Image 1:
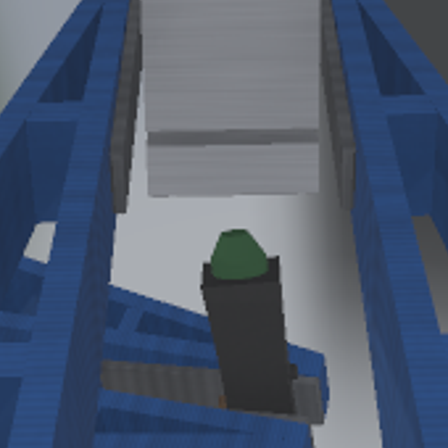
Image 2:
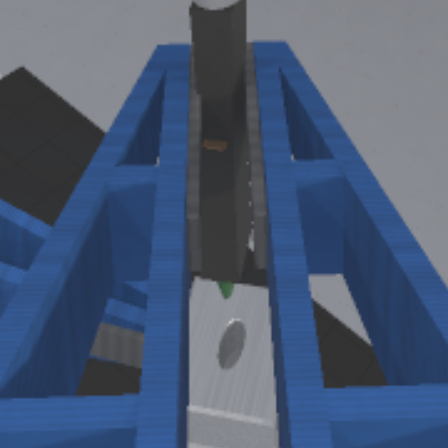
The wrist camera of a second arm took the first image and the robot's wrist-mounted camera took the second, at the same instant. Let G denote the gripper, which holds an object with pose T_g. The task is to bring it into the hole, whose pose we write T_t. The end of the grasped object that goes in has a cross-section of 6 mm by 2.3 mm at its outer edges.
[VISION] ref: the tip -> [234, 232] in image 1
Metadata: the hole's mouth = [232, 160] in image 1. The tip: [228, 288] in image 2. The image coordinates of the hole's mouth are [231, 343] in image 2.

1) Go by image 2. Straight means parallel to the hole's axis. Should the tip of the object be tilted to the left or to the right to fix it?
The tip should be tilted to the right.

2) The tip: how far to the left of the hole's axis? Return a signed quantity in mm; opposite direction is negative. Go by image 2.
-0.1

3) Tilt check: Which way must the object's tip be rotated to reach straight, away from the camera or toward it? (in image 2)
The tip must be rotated 6° away from the camera.

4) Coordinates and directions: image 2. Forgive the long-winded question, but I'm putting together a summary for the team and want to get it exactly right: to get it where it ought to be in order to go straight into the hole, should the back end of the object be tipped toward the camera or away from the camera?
Toward

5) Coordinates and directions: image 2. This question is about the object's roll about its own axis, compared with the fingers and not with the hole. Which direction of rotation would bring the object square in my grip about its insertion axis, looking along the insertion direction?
Counterclockwise

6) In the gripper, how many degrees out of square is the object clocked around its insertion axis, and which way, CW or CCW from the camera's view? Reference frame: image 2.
12° CW

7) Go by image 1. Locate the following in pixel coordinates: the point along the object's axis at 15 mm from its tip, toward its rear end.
[252, 351]

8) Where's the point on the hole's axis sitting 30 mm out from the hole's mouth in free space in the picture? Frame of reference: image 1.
[237, 402]

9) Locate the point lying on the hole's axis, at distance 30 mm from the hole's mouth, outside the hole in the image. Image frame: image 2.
[213, 137]

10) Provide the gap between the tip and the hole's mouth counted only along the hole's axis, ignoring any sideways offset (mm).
8.7

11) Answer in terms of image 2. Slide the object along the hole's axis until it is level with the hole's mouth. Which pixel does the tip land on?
[232, 343]

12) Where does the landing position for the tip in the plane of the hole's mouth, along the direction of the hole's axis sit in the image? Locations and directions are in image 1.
[233, 159]
